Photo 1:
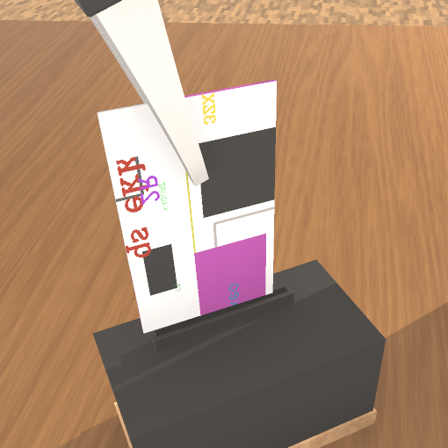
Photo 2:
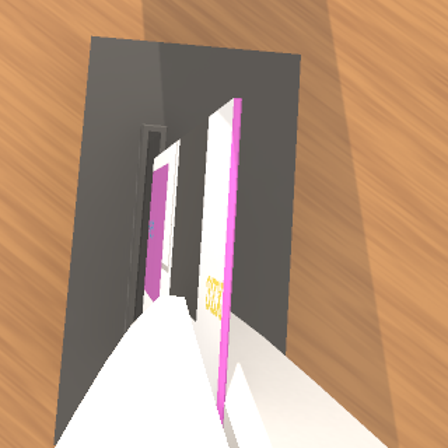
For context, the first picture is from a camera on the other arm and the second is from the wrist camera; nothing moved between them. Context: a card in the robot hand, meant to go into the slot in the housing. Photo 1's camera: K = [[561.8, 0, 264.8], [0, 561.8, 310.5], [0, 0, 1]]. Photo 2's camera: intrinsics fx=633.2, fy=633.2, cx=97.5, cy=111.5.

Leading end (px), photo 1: (210,312)
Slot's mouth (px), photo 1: (223,310)
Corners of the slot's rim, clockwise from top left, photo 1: (154,331), (284,286), (288,291), (157,336)
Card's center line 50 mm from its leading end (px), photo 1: (200,202)
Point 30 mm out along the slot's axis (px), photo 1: (217,250)
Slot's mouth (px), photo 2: (145,246)
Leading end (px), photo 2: (147,271)
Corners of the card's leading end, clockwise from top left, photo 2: (153,164), (157,164), (140,384), (137,384)
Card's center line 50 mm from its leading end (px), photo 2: (176,301)
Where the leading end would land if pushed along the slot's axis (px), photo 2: (146,270)
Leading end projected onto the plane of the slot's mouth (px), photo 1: (210,316)
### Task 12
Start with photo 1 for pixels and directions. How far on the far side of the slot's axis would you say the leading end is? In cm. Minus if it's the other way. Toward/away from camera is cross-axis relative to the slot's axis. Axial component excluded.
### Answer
-0.2
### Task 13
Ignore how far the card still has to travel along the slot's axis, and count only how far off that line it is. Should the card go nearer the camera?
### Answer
No
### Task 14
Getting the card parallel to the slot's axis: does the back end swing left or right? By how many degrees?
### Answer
Left, 2 degrees
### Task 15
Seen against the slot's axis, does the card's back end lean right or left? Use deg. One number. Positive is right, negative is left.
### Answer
2
